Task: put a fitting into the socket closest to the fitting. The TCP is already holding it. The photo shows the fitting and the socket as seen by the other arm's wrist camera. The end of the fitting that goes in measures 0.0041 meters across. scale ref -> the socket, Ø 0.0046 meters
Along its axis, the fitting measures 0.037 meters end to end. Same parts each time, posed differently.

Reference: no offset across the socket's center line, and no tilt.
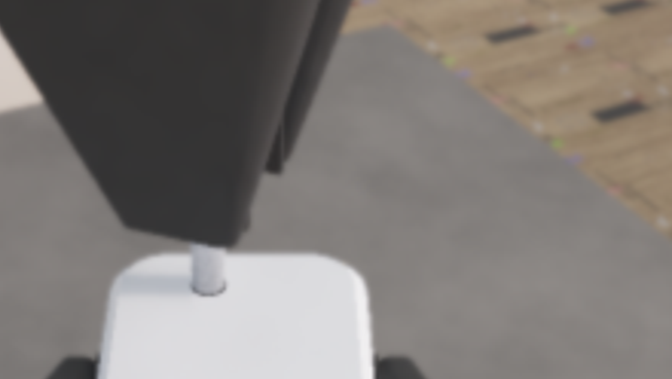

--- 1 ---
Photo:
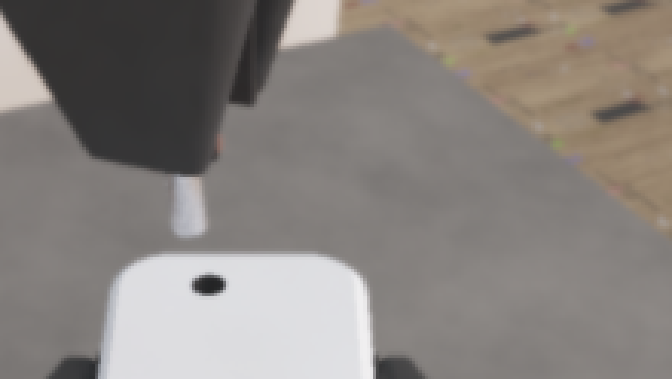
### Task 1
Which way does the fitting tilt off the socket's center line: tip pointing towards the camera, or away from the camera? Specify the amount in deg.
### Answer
4 degrees towards
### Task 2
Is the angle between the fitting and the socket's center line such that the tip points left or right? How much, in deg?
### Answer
5 degrees right
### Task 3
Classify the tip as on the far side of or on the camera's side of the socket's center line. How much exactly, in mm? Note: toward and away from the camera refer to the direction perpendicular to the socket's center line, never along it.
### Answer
2.0 mm to the far side
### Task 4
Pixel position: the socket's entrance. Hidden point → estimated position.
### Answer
(208, 285)
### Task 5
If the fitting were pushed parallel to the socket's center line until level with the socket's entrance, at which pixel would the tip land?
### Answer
(193, 276)
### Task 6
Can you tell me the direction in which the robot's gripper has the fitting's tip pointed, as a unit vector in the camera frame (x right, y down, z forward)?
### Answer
[0.09, 0.72, 0.69]

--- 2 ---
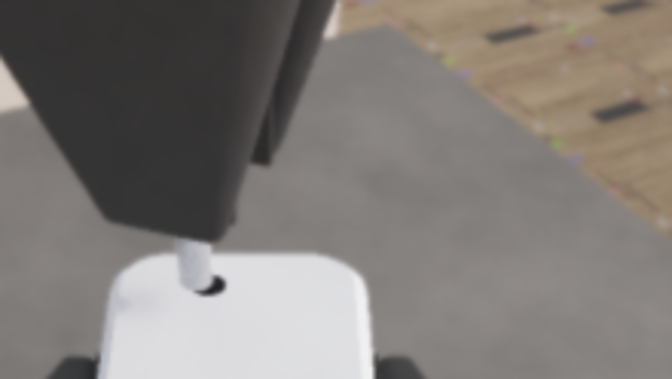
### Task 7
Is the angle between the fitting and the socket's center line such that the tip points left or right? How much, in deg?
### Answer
0 degrees
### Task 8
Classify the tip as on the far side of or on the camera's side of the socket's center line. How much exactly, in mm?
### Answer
3.8 mm to the camera's side
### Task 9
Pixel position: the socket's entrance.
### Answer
(208, 285)
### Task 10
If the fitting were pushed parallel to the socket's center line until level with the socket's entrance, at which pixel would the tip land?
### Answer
(197, 305)
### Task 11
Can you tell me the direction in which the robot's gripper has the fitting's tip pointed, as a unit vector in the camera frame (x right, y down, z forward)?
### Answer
[0.00, 0.68, 0.73]

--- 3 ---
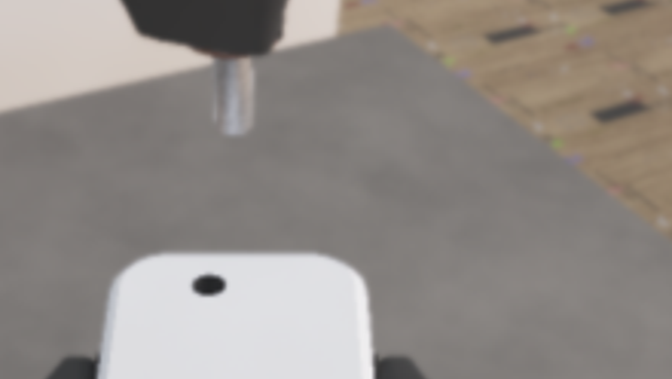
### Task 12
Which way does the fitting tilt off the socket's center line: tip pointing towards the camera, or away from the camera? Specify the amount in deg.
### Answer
0 degrees
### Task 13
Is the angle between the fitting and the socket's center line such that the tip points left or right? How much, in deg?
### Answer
0 degrees
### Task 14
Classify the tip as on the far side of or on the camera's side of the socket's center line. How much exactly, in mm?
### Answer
1.1 mm to the camera's side
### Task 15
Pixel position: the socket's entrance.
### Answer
(208, 285)
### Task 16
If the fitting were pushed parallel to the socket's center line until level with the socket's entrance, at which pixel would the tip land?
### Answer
(237, 289)
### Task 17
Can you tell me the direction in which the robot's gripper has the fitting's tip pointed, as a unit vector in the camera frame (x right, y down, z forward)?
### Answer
[0.00, 0.68, 0.73]

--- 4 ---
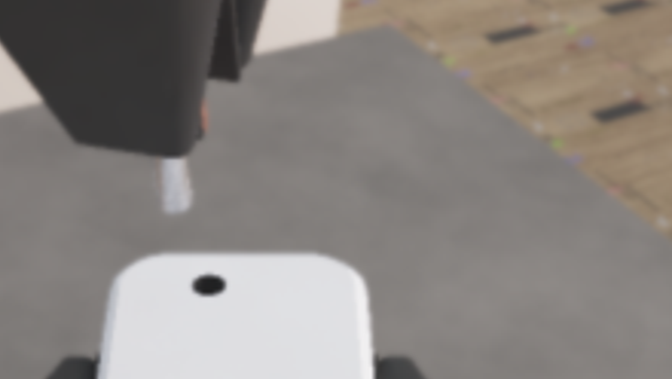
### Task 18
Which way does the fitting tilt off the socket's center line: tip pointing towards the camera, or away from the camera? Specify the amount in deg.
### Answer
2 degrees away
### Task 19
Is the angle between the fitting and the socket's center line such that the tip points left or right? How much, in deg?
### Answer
4 degrees right
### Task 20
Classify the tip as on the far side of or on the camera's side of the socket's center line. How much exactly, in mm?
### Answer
4.2 mm to the far side
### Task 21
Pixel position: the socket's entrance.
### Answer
(208, 285)
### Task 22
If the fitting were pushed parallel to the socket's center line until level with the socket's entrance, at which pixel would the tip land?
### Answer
(179, 265)
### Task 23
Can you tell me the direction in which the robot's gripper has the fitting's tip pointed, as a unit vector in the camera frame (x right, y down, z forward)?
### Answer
[0.07, 0.65, 0.75]

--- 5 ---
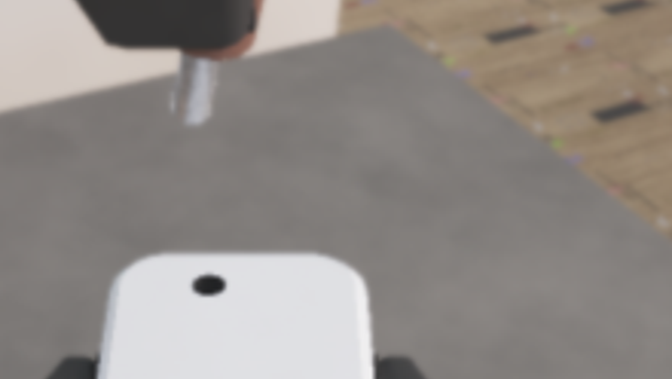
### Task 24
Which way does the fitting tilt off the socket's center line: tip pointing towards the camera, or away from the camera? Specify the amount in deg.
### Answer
9 degrees away
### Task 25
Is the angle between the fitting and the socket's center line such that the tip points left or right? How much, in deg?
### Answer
11 degrees left
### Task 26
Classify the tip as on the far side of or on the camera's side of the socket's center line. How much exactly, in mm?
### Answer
2.9 mm to the camera's side
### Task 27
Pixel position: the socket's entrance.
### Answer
(208, 285)
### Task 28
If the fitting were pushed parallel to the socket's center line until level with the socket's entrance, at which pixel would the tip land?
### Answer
(200, 300)
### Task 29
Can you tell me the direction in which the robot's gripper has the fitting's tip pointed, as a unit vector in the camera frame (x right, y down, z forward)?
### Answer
[-0.20, 0.56, 0.80]

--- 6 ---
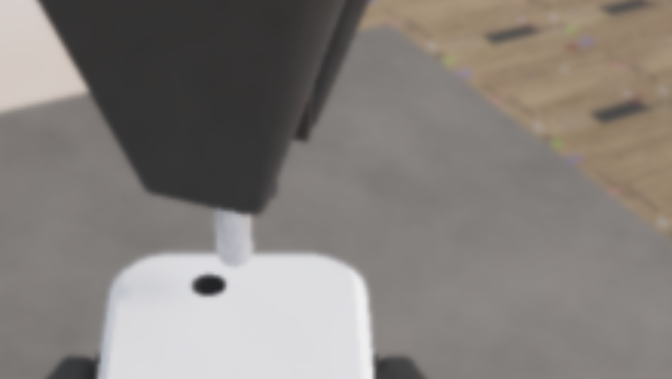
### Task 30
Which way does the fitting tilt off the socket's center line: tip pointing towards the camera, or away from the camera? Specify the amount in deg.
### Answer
1 degree towards
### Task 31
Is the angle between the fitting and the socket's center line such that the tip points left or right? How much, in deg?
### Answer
2 degrees right
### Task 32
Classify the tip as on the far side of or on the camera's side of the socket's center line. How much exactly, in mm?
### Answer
1.8 mm to the camera's side
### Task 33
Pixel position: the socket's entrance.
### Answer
(208, 285)
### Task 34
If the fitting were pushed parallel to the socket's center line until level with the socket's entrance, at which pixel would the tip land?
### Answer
(236, 293)
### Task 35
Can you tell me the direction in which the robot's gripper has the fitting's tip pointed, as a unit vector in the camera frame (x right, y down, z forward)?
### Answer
[0.04, 0.69, 0.72]

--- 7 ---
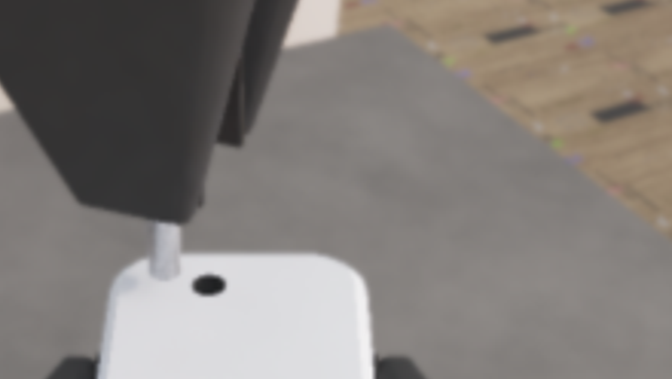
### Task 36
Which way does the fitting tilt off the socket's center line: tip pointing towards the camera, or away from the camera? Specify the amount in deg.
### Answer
5 degrees towards
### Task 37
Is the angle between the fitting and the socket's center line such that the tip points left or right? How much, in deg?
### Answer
1 degree left
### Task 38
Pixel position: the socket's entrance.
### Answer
(208, 285)
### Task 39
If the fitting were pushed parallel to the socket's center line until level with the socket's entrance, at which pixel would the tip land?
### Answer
(166, 285)
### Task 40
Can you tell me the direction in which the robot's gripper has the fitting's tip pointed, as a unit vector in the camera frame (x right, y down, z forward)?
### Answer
[-0.01, 0.75, 0.66]
